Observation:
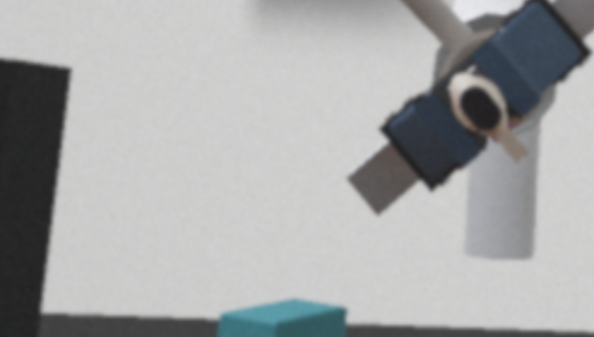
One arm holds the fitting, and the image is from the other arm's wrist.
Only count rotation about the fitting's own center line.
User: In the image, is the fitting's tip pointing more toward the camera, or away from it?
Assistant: toward
